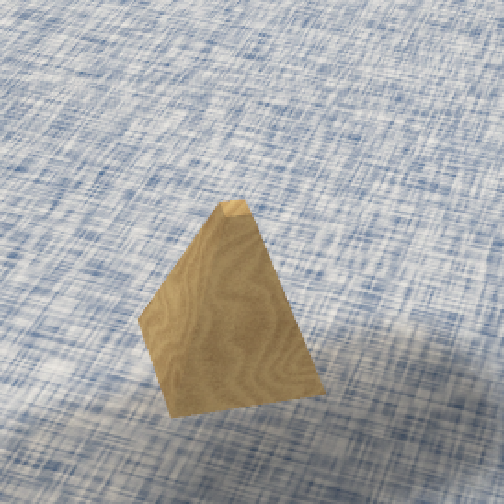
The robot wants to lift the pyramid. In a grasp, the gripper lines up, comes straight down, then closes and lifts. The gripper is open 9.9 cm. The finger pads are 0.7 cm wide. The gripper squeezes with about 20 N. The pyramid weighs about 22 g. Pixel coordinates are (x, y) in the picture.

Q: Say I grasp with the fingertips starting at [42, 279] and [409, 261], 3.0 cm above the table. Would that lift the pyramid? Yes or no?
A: Yes
